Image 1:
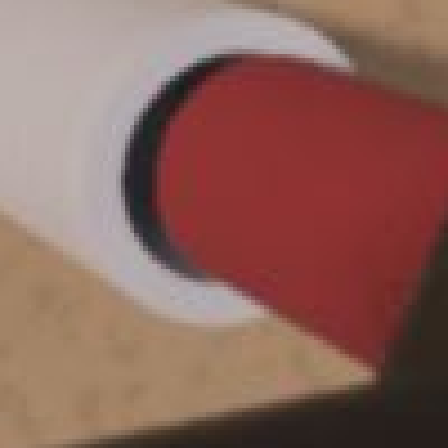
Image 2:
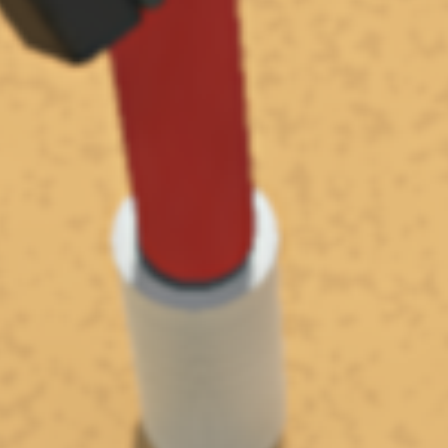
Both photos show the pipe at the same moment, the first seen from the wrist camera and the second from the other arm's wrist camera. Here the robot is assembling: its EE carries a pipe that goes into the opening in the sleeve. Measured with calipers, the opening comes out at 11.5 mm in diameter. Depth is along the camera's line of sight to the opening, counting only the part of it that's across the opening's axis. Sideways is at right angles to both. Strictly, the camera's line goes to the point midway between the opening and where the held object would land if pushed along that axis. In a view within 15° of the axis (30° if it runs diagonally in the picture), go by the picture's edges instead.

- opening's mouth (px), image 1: [234, 167]
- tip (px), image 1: [267, 169]
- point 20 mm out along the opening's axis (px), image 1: [375, 233]
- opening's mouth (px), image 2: [194, 237]
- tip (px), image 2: [197, 226]
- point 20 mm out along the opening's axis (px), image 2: [182, 128]
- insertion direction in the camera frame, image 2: [-0.01, 0.38, 0.92]
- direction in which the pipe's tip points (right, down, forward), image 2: [-0.01, 0.37, 0.93]
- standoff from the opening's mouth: 3.2 mm
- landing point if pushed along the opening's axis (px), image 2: [198, 243]
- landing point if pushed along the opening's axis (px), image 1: [246, 160]
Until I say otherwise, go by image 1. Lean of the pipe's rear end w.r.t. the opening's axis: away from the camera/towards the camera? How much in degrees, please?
away, 1°
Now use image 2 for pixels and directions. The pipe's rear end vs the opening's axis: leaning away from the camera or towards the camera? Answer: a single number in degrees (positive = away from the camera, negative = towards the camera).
-1
